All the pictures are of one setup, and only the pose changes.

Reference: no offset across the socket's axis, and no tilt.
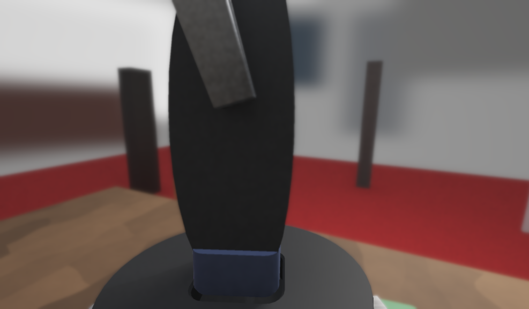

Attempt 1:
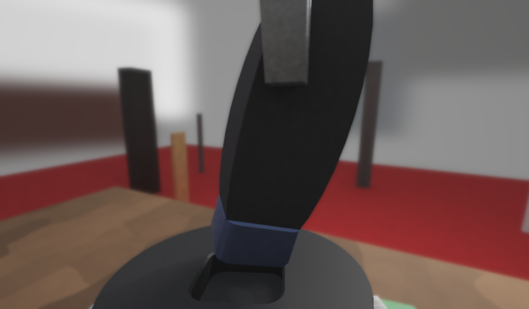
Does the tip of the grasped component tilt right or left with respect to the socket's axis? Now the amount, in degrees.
left, 16°

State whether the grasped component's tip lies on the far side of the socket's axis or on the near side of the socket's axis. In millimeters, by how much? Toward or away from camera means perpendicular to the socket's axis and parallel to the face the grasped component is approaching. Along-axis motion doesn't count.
far side, 5 mm

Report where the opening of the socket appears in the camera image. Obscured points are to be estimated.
(241, 271)

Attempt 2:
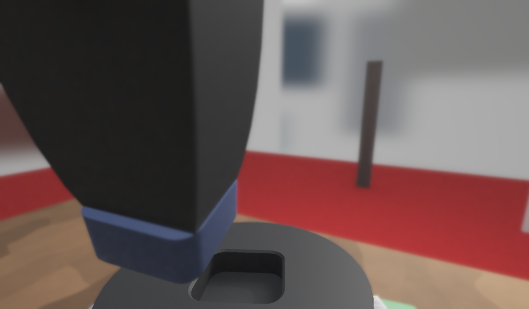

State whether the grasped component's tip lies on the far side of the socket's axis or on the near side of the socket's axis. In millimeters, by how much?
near side, 11 mm

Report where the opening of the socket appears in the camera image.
(241, 271)

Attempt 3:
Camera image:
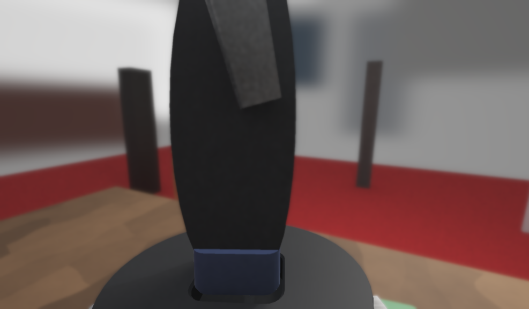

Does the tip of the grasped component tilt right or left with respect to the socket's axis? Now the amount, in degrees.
0°

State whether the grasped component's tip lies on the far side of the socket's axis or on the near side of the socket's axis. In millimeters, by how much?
0 mm

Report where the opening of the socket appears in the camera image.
(241, 271)

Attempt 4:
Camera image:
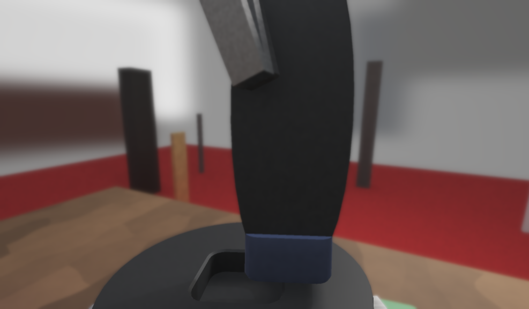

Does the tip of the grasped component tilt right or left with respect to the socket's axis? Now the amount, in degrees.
left, 1°

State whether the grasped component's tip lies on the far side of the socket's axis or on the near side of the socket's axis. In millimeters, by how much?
near side, 1 mm

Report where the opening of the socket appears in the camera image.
(241, 271)

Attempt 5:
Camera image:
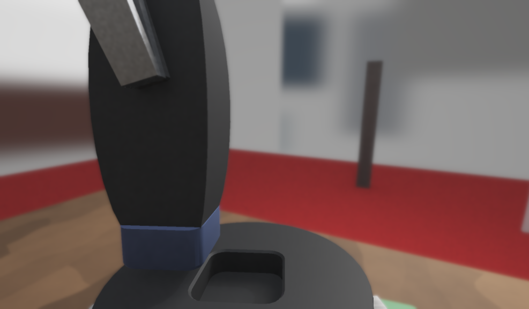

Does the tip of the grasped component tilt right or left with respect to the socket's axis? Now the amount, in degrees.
0°

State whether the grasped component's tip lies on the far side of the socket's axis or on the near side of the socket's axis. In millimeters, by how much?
far side, 8 mm

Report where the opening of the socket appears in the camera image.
(241, 271)

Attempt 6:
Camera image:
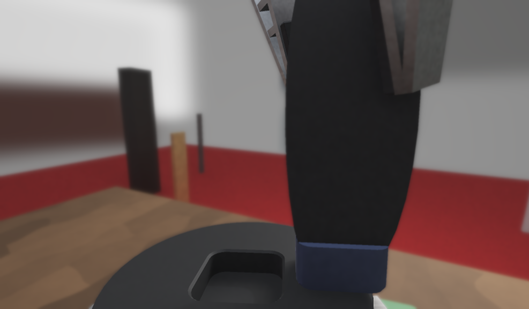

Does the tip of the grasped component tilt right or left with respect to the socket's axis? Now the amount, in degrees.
0°

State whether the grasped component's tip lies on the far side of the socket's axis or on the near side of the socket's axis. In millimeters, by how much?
0 mm

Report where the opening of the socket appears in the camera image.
(241, 271)

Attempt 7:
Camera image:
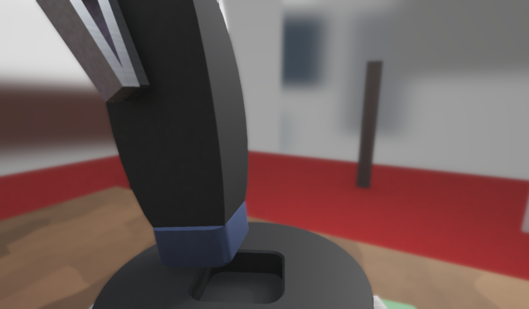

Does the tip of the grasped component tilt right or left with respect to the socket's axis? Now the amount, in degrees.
right, 8°

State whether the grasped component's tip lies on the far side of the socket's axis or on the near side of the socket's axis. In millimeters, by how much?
far side, 8 mm

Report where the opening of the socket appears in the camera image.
(241, 271)
